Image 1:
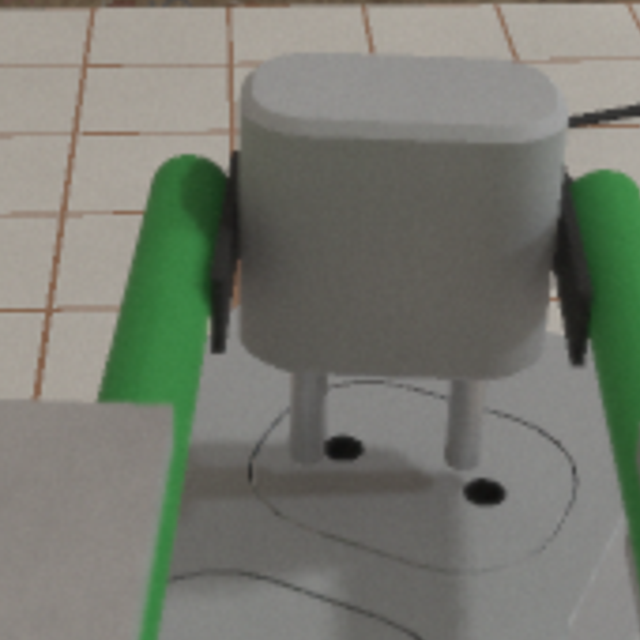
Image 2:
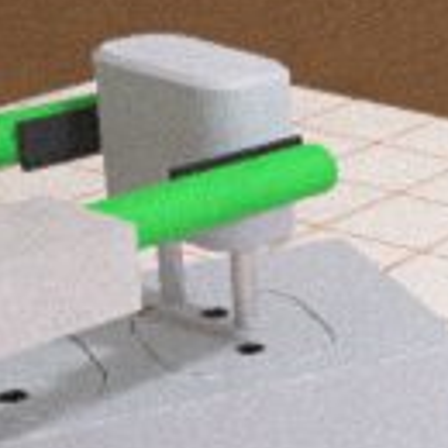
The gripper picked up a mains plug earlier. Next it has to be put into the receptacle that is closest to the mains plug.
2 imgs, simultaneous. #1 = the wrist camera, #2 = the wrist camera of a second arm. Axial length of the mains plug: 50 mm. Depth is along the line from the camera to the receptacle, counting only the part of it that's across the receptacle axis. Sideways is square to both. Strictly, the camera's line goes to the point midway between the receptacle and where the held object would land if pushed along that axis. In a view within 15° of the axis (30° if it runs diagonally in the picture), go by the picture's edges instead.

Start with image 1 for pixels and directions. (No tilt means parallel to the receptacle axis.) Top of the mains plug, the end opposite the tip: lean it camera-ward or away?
Camera-ward
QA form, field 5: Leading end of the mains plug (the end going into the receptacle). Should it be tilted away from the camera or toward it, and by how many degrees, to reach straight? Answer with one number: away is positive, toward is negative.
2°
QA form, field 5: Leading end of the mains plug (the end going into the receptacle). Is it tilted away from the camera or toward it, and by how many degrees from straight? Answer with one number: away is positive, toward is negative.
-2°
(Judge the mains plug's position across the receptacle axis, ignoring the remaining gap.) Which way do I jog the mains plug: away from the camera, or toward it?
away
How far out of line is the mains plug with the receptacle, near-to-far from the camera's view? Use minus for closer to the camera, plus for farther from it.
-1.8 mm
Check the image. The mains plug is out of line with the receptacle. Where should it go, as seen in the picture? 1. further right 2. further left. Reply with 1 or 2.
1
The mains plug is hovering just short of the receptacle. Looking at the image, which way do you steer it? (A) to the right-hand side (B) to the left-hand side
A
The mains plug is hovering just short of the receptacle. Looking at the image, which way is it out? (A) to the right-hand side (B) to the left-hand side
B
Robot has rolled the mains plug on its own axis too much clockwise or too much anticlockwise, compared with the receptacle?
anticlockwise
